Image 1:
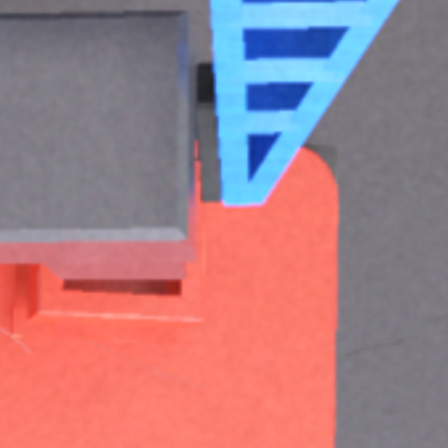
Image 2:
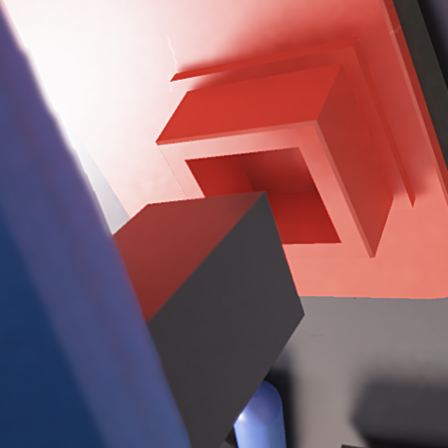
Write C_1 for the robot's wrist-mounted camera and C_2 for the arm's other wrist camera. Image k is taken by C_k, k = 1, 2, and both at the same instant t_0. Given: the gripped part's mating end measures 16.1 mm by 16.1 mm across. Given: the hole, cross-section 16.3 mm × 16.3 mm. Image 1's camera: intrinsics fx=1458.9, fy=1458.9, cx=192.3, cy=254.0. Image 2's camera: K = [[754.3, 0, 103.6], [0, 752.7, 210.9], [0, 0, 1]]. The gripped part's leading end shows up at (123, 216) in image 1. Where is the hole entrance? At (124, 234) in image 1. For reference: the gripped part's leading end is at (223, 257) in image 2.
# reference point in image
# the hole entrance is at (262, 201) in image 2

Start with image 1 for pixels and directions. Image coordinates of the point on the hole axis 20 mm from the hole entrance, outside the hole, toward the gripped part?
(153, 210)
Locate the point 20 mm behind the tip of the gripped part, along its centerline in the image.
(104, 183)
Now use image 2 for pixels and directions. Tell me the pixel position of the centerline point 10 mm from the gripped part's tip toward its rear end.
(184, 303)
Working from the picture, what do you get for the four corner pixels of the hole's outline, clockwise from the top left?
(184, 159), (298, 146), (342, 243), (231, 245)
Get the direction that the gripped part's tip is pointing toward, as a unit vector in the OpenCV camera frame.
[0.54, -0.46, 0.70]
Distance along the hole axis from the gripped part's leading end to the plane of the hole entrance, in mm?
12.4 mm
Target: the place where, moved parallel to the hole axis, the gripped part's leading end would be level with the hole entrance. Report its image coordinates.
(257, 187)
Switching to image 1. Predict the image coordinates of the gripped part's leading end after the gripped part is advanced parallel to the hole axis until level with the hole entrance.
(107, 231)
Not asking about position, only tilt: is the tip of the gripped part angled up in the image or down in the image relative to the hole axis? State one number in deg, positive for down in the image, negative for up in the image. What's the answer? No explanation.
1.4
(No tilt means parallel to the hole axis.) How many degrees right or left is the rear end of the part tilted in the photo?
16.3° left.
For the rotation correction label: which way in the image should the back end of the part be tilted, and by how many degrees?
Right, 16.3°
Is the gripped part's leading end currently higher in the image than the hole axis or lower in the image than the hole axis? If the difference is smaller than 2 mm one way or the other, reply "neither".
neither
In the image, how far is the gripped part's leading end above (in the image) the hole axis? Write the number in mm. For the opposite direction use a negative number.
0.4
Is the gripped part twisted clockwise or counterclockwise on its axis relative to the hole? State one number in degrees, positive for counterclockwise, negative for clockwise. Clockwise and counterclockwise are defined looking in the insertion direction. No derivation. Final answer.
1.5
